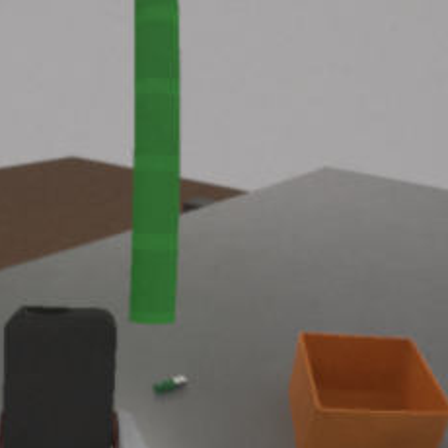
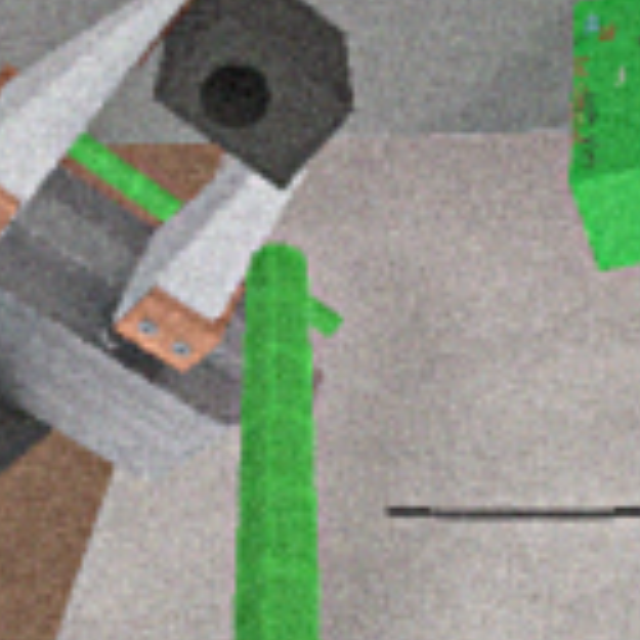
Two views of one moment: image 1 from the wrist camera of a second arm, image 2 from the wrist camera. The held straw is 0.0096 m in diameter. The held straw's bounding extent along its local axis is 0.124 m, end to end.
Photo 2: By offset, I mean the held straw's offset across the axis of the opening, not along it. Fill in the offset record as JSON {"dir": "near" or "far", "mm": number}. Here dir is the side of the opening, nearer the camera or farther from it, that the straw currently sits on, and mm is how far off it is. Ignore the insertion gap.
{"dir": "far", "mm": 28}

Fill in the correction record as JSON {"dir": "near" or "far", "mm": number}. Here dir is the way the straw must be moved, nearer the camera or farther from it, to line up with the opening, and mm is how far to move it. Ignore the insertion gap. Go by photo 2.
{"dir": "near", "mm": 28}

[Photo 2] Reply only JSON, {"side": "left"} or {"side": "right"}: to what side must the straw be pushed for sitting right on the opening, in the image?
{"side": "left"}

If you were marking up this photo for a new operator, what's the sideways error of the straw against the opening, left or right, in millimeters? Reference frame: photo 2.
Right, 7 mm

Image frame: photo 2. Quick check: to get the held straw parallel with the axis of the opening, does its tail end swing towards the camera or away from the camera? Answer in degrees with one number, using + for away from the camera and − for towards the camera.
0

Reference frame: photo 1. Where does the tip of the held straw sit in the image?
(151, 320)

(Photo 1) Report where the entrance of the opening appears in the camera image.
(48, 310)

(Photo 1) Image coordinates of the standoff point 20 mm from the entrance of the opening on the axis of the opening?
(50, 226)

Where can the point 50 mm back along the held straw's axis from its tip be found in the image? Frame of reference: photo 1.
(157, 80)

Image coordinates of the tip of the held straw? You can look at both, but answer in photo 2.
(277, 269)

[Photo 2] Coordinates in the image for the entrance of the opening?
(235, 96)

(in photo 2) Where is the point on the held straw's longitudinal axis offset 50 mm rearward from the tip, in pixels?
(277, 451)

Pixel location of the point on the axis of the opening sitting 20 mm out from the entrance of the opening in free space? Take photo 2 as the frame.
(231, 149)

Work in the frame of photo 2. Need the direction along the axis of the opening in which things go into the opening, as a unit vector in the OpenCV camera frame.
[0.01, -0.42, 0.91]

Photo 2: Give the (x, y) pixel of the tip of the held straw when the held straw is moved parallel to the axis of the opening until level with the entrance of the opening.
(277, 265)

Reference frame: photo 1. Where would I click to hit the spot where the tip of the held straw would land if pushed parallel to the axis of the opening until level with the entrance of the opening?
(151, 327)
